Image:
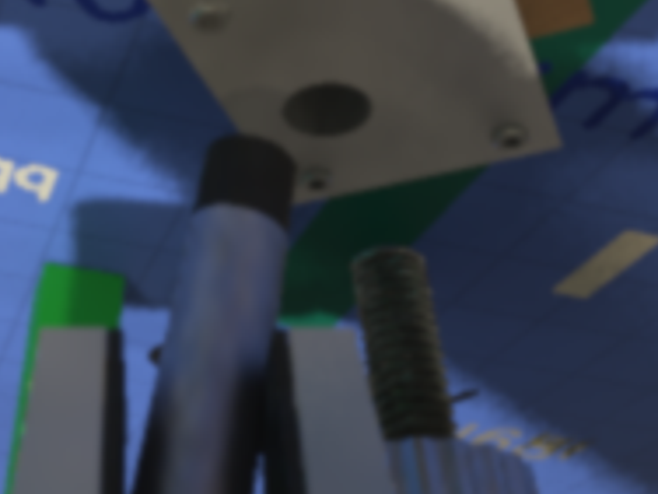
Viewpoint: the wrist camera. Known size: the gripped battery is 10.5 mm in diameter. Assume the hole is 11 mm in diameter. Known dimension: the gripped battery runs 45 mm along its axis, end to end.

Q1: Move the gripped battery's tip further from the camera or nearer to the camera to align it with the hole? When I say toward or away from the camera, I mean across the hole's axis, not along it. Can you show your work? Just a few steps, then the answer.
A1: Tip at (251, 159), hole at (327, 110)
Gap along the axis ≈ 8.8 mm
Pushed straight in, it lands at (248, 96)
Its miss has a component of 18.9 px nearer to the camera
Scale that way ≈ 5.01 px/mm
Offset = 18.9 / 5.01 = 3.8 mm
Final answer: Further
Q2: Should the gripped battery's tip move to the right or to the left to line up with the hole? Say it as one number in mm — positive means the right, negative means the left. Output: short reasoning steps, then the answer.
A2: Tip at (251, 159), hole at (327, 110)
Gap along the axis ≈ 8.8 mm
Pushed straight in, it lands at (248, 96)
Its miss has a component of 77.2 px to the left
Scale that way ≈ 8.24 px/mm
Offset = 77.2 / 8.24 = 9.4 mm
Final answer: 9.4
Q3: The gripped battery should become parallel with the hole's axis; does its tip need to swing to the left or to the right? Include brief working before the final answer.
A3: Tip at (251, 159)
30 mm back along its center line: (200, 445)
If it were straight, that would be at (265, 455)
The difference has a component of 63.2 px to the left
At about 11.24 px/mm, that's 63.2 / 11.24 = 5.6 mm
Its tail end leans asin(5.6 / 30) = 11° that way, so its tip points to the right
Final answer: Left
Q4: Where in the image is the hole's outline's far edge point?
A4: (328, 136)
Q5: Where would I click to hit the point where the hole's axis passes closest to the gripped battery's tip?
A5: (335, 174)
